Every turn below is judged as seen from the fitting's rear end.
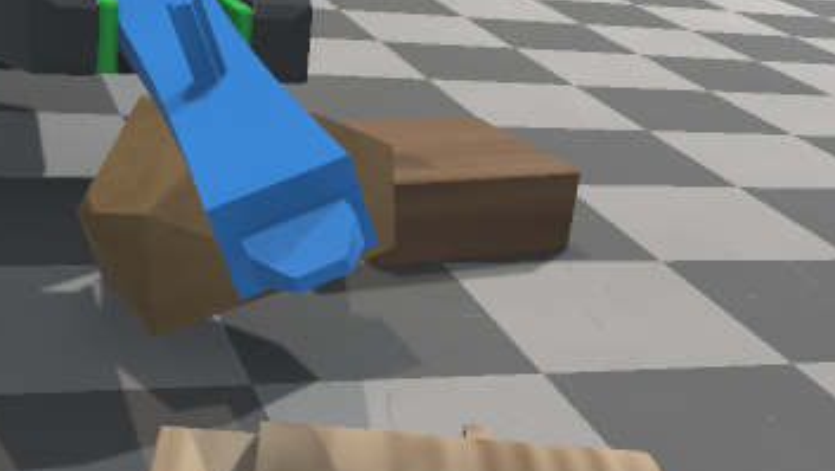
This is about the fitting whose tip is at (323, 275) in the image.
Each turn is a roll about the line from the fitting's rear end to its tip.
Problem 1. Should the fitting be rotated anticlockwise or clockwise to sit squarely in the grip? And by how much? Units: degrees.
24° anticlockwise
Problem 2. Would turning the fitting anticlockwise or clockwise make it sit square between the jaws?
anticlockwise
